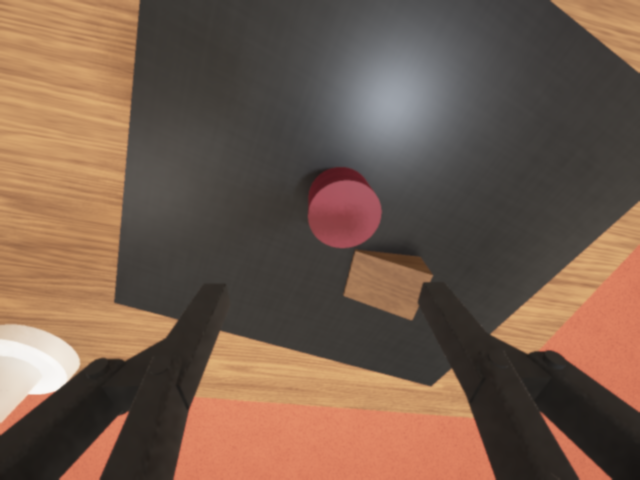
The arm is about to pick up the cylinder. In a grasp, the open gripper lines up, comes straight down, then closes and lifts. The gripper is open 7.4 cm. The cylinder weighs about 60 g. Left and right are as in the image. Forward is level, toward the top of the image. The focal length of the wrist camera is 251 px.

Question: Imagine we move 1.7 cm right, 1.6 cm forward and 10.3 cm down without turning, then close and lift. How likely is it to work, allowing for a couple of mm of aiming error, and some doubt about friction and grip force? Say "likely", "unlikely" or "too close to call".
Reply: too close to call

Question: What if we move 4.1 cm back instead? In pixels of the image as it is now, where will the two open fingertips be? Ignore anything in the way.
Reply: (244, 362) and (402, 359)

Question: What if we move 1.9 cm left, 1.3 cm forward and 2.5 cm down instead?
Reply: (196, 234) and (363, 234)

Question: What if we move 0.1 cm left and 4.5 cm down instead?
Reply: (250, 237) and (387, 237)

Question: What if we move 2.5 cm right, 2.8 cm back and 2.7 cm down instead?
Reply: (299, 299) and (436, 298)

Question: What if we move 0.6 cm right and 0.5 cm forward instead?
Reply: (243, 284) and (438, 283)

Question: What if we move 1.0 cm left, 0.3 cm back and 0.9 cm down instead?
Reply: (211, 285) and (386, 283)

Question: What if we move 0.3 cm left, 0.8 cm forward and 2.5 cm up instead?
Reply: (184, 333) and (447, 329)

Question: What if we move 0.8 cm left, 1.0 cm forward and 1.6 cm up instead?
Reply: (180, 306) and (421, 303)
